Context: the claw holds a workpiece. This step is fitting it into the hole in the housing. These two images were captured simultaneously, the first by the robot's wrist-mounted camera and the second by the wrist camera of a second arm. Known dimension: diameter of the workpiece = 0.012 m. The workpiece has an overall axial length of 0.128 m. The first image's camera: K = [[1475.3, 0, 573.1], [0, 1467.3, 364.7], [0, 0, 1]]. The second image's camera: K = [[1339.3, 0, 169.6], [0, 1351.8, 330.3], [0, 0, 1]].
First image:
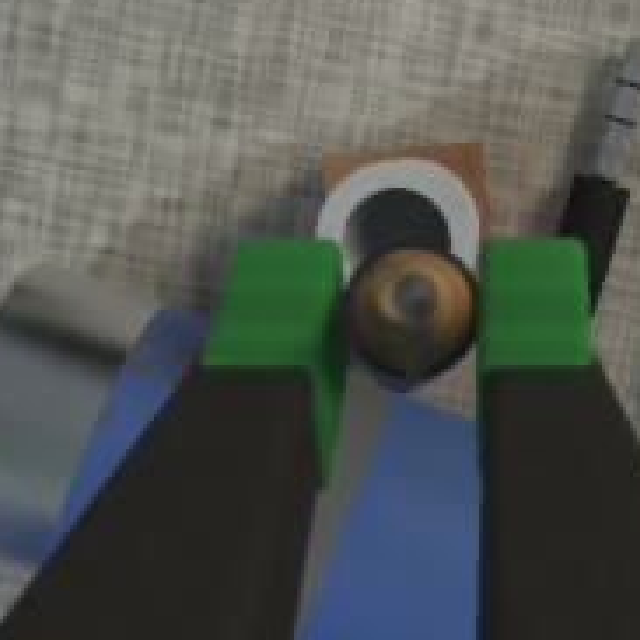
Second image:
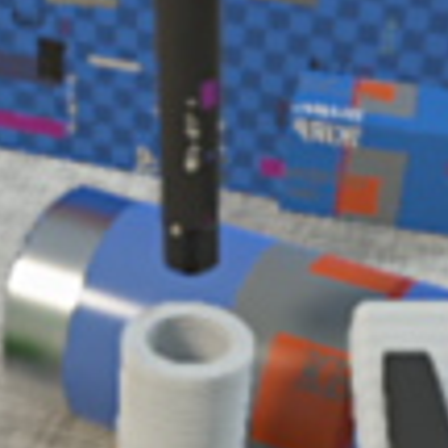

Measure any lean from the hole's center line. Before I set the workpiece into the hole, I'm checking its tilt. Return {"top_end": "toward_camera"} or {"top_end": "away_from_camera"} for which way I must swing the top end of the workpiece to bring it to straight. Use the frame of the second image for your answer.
{"top_end": "away_from_camera"}
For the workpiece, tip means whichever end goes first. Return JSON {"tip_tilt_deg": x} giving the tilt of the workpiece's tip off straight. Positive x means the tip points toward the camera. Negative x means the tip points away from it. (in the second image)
{"tip_tilt_deg": -10}
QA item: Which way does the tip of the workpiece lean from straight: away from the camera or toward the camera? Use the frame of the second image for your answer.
The tip leans 10° away from the camera.
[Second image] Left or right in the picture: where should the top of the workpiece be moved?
Right
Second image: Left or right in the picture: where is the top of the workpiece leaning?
Left
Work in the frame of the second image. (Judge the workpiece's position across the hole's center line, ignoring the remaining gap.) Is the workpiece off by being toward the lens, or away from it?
Away from the lens, 17.5 mm.
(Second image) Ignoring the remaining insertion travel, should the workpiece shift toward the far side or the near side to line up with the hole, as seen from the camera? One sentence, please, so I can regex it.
It should shift toward the near side.
